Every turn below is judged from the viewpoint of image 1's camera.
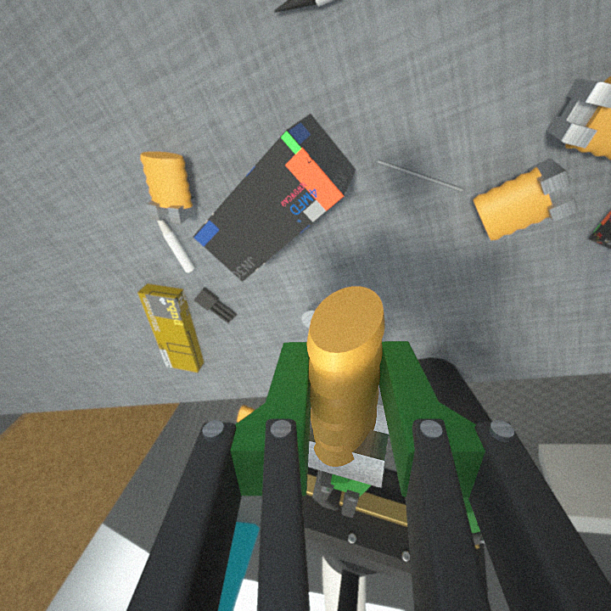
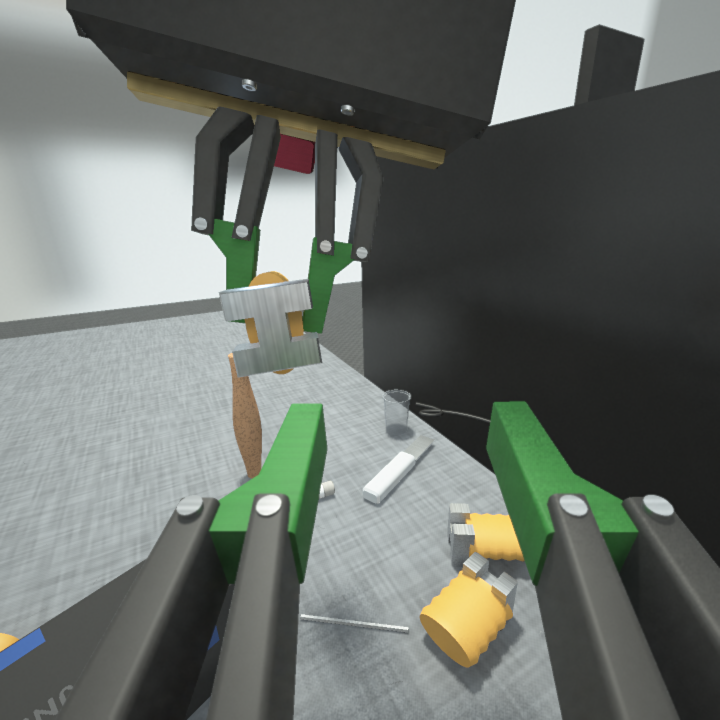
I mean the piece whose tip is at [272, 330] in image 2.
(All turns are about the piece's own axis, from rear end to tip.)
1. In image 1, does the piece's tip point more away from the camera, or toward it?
Away
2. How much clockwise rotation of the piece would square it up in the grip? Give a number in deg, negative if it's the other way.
-16.9
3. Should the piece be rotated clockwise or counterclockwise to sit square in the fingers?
Counterclockwise
